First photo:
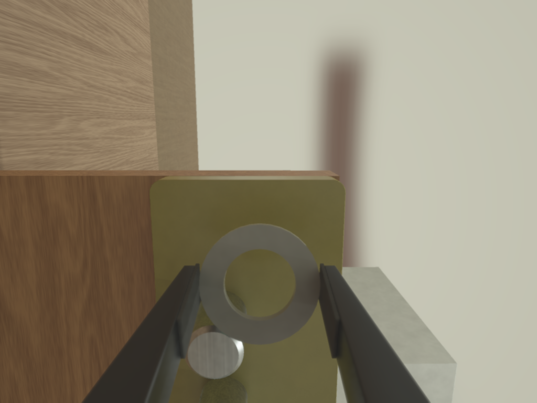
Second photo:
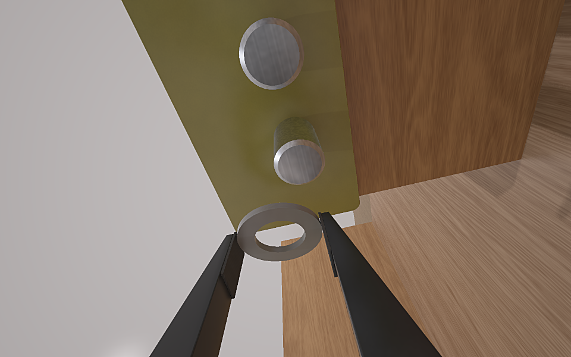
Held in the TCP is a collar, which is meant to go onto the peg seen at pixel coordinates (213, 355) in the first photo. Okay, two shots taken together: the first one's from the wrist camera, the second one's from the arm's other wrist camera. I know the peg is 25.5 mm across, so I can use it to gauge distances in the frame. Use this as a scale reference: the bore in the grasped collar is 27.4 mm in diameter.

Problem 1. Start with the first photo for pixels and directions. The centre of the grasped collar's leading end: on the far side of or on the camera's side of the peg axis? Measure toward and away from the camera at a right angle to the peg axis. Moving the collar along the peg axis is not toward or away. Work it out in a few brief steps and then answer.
The first photo: leading end at [259, 282], peg at [213, 355]
The second photo: leading end at [279, 231], peg at [299, 165]
Let g be the gap along the axis, d the offset away from the first photo's camera, and s the offset to the right in the first photo
s ≈ 14.8 mm
In the first photo it looks -28.6 mm out along the axis: 0.57 g + 0.82 d - 0.06 s = -28.6
In the second photo it looks 33.8 mm out along the axis: 0.49 g - 0.87 d - 0.07 s = 33.8
Solving: g = 5.0 mm, d = -37.2 mm
=> camera's side
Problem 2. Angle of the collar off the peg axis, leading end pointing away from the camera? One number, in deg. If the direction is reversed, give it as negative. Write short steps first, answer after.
Leading end at [259, 282]
10 mm back along its center line: [259, 289]
If it were straight, that would be at [259, 293]
The difference has a component of 3.9 px towards the camera
At about 2.59 px/mm, that's 3.9 / 2.59 = 1.5 mm
Its tail end leans asin(1.5 / 10) = 9° that way, so its leading end points away from the camera
=> 9
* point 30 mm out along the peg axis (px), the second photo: [306, 202]
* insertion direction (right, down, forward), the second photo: [-0.04, -0.52, 0.85]
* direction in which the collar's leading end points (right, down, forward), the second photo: [-0.09, -0.64, 0.76]
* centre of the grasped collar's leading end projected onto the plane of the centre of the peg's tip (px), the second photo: [279, 225]
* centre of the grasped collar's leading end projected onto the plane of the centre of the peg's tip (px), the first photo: [259, 277]
